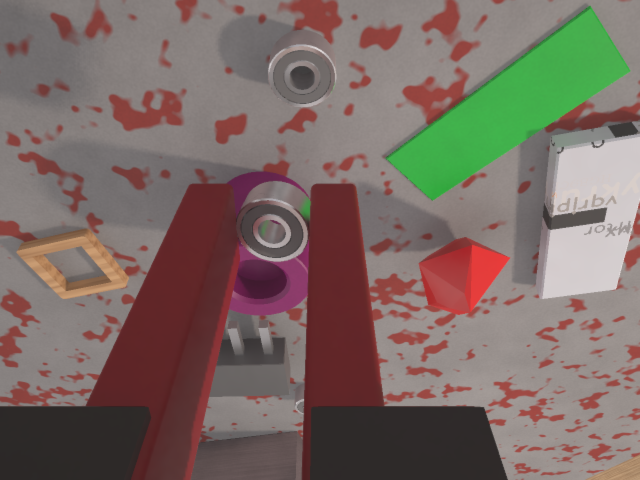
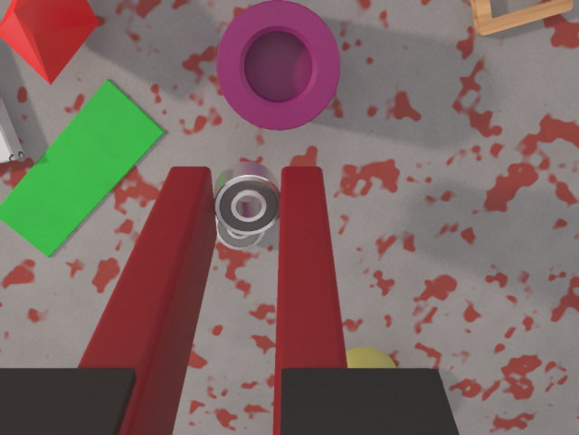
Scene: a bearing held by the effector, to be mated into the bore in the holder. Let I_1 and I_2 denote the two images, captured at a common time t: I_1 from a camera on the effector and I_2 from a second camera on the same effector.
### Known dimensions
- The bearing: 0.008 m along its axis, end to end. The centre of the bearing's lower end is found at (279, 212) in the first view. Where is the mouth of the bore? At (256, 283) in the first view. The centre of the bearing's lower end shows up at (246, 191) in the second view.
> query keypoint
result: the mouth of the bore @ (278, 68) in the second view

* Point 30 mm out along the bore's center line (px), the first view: (245, 377)
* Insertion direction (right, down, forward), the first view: [0.00, -0.71, 0.71]
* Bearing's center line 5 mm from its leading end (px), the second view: (247, 200)
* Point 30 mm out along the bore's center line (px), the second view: (274, 74)
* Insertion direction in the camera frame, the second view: [0.00, -0.33, 0.94]
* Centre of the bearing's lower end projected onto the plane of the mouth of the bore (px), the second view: (248, 186)
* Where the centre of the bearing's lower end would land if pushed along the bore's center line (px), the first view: (280, 200)
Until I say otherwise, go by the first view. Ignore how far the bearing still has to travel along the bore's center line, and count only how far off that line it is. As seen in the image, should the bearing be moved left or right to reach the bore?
Left
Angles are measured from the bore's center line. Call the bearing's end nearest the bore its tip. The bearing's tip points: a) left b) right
b
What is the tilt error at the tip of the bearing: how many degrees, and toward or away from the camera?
10° away from the camera
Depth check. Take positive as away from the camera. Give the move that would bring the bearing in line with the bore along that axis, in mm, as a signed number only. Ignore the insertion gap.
+31.4
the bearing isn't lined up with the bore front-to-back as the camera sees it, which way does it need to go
back, away from the camera
